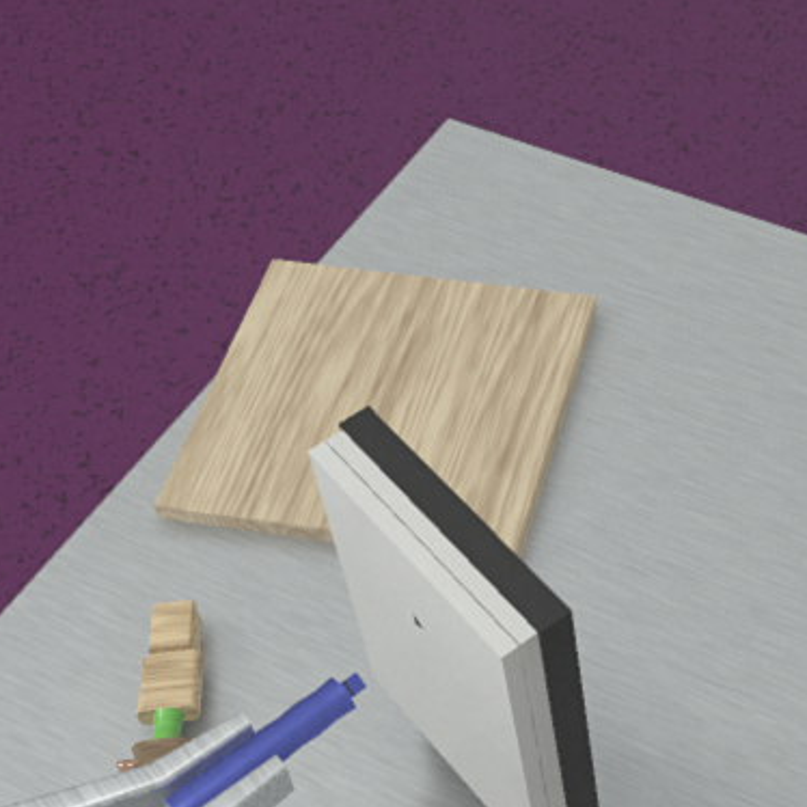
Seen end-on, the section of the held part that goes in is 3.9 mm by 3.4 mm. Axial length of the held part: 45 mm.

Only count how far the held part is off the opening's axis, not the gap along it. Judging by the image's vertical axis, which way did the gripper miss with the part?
Down
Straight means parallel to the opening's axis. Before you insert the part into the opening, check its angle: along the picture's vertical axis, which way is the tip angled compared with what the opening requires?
Up
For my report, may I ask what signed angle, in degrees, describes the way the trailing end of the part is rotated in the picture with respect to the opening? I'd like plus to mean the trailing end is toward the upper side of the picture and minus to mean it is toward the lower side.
-2°
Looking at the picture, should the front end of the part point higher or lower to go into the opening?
lower
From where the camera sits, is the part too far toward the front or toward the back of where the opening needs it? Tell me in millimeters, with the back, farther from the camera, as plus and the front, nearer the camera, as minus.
-5 mm
